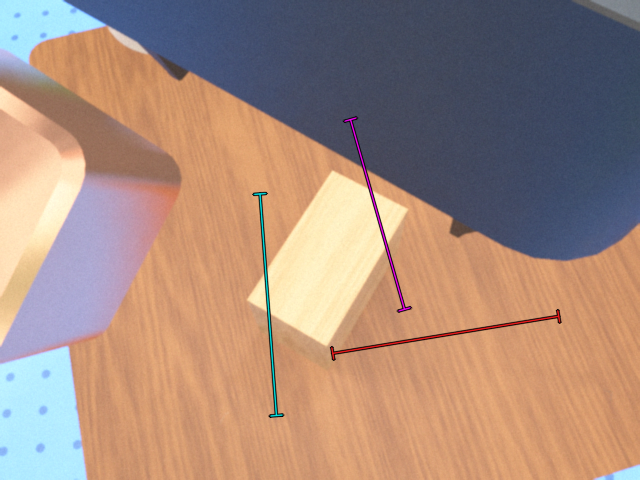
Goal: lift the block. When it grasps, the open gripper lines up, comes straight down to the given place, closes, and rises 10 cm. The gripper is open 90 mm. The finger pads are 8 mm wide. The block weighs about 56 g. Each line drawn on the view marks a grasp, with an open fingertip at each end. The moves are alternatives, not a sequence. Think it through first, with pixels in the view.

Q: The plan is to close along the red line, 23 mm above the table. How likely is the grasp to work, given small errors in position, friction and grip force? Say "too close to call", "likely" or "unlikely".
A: Open fingertips: (332, 353) and (558, 316)
Way in: a finger hits the block at (332, 337).
Answer: unlikely

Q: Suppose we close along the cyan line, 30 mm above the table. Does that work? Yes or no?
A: Open fingertips: (259, 193) and (276, 415)
Way in: clear.
The fingers overlap it by 15 mm from their tips.
They meet a corner or a slope.
That's too steep for friction to hold.
Answer: No
